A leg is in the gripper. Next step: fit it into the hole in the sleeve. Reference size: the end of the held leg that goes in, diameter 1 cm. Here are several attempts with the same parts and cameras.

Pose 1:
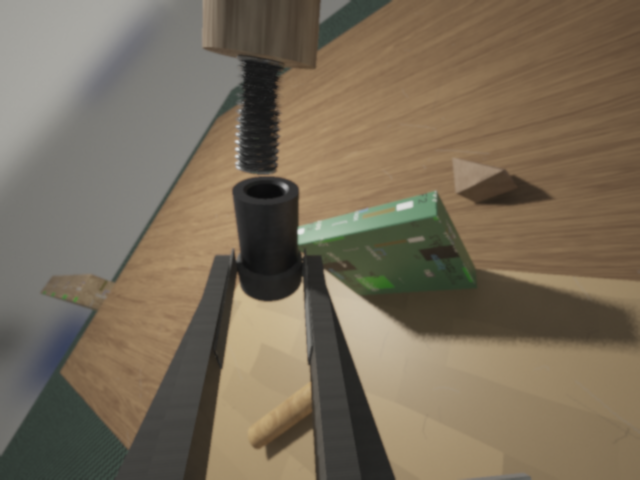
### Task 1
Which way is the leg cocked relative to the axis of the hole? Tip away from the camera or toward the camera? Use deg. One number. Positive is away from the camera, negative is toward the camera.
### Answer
-7
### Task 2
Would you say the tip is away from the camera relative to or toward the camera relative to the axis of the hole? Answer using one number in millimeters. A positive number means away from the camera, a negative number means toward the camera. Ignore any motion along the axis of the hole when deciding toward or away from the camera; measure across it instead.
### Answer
-5.9

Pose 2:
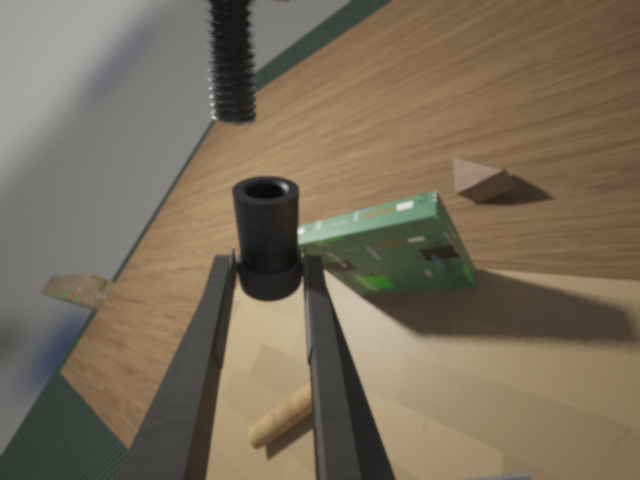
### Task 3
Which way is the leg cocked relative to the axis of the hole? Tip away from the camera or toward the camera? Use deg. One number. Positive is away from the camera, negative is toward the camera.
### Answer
2
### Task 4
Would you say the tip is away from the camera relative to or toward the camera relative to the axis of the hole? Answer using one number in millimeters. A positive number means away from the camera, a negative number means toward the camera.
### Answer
-0.8
